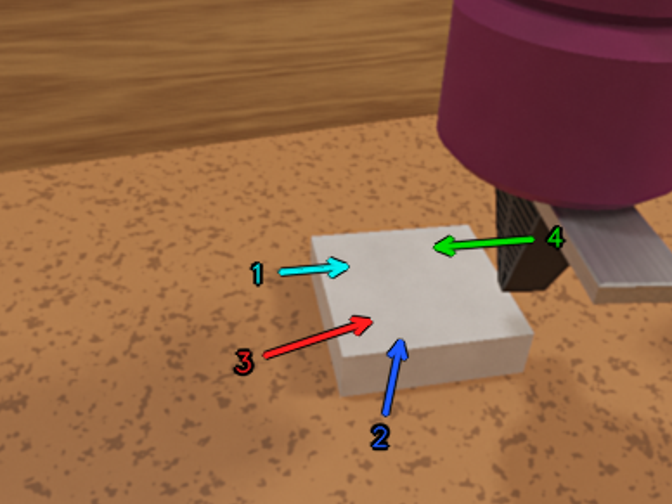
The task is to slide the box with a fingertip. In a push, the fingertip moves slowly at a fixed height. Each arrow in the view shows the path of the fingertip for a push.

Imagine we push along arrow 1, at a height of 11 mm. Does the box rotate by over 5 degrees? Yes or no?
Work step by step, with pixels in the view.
The push goes from [281, 272] to [344, 266].
In the view, it goes mostly right.
The center of mass is at [411, 301].
The push's line passes above the center of mass.
Pushing right, above the center of mass, turns it clockwise.
Answer: Yes
